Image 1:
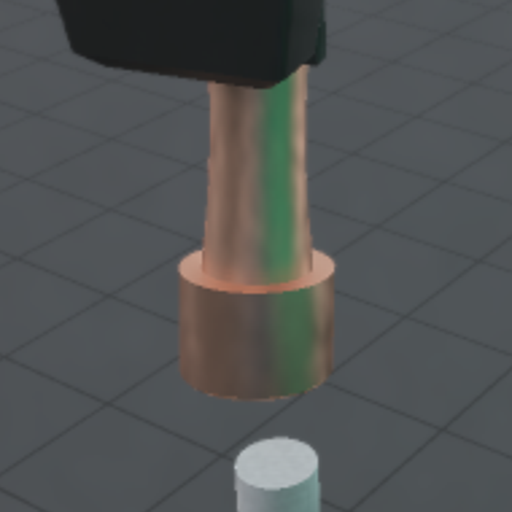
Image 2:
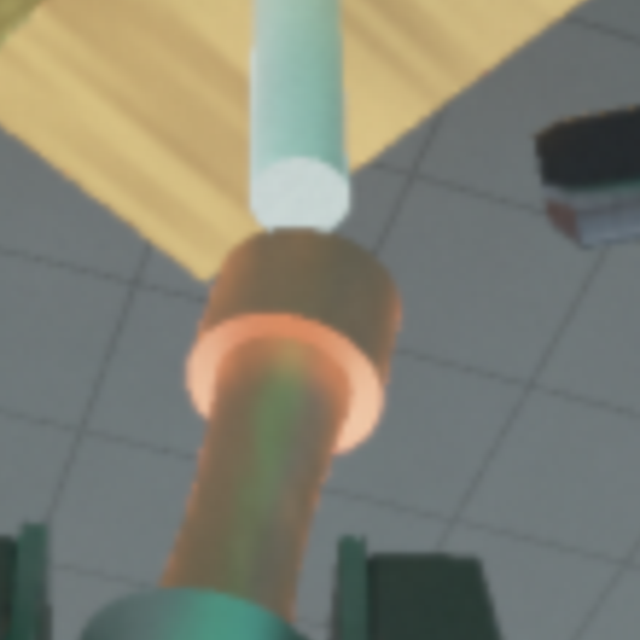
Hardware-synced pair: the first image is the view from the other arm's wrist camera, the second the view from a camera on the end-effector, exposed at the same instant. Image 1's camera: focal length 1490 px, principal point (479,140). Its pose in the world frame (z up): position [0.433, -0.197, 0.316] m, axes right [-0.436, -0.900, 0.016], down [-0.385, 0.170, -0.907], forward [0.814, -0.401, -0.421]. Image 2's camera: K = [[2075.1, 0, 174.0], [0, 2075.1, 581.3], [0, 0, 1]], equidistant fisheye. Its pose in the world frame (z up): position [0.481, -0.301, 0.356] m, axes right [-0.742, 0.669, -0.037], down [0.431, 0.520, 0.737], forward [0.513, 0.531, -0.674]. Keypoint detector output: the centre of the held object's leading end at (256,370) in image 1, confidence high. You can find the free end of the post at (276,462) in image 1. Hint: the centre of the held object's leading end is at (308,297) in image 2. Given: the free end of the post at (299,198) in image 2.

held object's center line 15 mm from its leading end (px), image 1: (257,206)
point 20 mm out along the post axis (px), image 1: (266,270)
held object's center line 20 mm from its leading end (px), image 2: (254,498)
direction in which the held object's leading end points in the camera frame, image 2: [0.22, -0.74, 0.64]
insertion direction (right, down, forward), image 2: [0.04, -0.74, 0.67]
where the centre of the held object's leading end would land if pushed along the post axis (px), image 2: (307,210)
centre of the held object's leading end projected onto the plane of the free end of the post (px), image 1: (262,464)

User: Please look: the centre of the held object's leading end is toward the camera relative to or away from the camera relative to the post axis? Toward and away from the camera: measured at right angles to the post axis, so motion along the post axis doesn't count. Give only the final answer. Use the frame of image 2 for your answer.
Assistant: away

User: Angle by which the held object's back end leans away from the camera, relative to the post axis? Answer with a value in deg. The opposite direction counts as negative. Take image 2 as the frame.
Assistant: 1

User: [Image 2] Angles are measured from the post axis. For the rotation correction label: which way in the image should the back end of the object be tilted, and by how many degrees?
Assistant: Right, 11°

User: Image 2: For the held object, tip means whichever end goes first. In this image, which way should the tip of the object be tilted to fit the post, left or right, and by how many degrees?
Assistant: Left, 11 degrees

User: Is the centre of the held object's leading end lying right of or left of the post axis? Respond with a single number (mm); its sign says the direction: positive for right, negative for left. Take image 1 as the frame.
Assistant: -1

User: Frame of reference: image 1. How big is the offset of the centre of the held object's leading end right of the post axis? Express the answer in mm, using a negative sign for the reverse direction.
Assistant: -1

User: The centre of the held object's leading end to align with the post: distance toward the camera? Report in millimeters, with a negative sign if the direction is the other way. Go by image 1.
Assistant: 0

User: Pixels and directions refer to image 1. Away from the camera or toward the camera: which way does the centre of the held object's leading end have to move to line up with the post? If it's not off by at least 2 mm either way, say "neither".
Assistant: neither
